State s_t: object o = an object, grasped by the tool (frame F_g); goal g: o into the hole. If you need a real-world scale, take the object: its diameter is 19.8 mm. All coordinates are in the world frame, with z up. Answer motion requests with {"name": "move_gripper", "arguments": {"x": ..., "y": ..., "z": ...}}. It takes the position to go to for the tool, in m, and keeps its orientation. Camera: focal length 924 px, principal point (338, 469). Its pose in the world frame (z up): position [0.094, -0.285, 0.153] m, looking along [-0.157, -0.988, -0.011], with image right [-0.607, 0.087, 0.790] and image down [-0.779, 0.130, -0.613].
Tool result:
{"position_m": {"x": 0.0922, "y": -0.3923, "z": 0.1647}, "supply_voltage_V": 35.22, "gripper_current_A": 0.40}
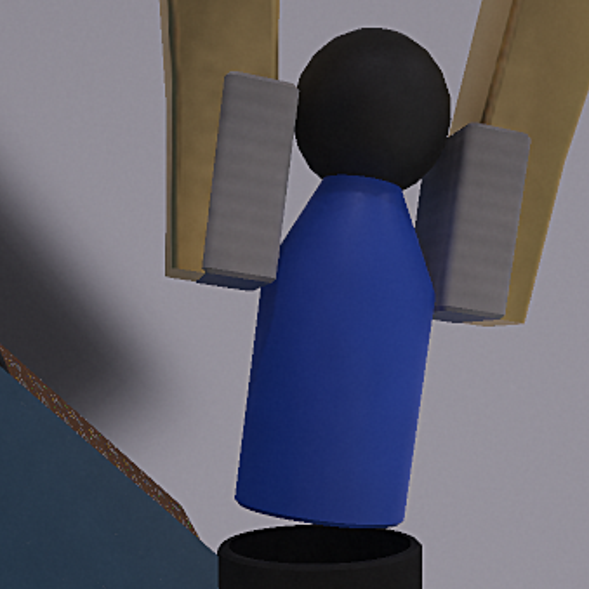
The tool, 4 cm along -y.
{"name": "move_gripper", "arguments": {"x": 0.0922, "y": -0.4323, "z": 0.1647}}

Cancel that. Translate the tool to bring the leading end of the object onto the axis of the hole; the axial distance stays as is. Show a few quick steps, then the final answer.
Now at {"x": 0.0922, "y": -0.3923, "z": 0.1647}
Move by {"x": 0.0000, "y": 0.0001, "z": 0.0001}
x: 0.0922 + 0.0000 = 0.0922
y: -0.3923 + 0.0001 = -0.3922
z: 0.1647 + 0.0001 = 0.1648
Answer: {"name": "move_gripper", "arguments": {"x": 0.0922, "y": -0.3922, "z": 0.1648}}
